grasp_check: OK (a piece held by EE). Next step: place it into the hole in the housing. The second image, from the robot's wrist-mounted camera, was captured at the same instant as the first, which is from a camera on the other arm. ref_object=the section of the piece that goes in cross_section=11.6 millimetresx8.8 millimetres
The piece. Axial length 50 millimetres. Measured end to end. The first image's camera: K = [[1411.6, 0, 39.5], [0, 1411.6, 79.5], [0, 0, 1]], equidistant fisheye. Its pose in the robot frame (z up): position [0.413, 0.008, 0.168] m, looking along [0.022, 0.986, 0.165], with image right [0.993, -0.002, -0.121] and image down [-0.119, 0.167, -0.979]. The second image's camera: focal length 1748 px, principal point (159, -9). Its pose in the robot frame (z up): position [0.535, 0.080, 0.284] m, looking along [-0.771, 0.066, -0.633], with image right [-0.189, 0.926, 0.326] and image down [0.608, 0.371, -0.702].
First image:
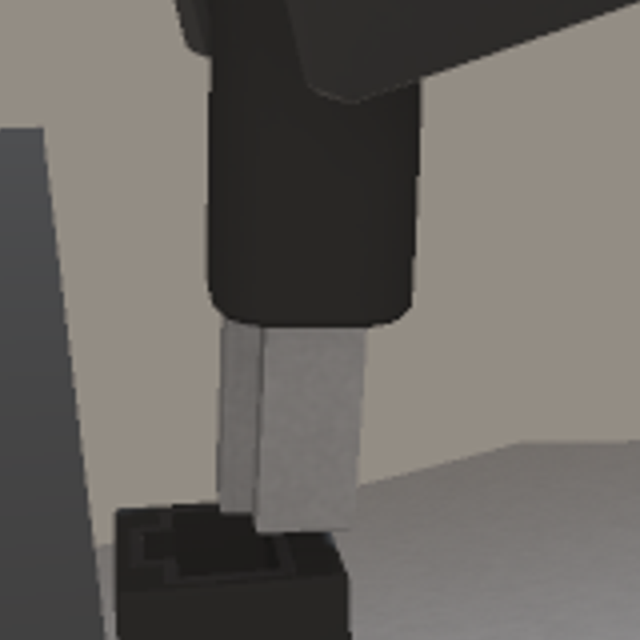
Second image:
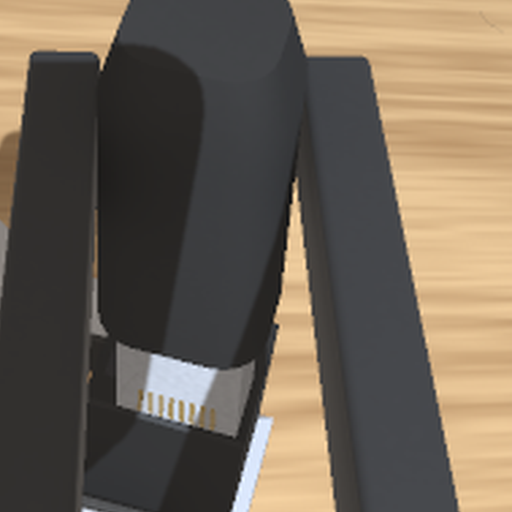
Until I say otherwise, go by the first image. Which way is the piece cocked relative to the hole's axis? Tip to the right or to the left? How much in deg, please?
Left, 5 degrees
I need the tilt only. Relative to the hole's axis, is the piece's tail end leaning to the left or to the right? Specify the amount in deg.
Right, 5 degrees
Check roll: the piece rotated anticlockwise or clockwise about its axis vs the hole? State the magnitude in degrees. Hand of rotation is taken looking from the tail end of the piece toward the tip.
0 degrees
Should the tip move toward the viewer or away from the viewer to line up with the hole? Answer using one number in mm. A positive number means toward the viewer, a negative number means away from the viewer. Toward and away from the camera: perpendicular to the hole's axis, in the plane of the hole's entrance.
1.8
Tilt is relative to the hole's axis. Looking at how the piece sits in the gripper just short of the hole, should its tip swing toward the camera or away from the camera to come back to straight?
Its tip should swing 3° toward the camera.
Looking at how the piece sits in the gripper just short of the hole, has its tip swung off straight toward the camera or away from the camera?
Its tip has swung 3° away from the camera.
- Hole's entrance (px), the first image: (223, 540)
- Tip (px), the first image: (294, 499)
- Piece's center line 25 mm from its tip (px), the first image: (310, 152)
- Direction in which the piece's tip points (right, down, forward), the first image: [0.00, 0.99, 0.13]
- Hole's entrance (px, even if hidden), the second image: (183, 359)
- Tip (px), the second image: (185, 392)
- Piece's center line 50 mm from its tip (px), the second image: (205, 26)
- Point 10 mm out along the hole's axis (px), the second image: (194, 294)
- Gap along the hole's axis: 2.1 mm
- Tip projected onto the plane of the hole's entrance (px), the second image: (182, 406)
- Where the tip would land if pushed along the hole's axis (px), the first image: (295, 526)
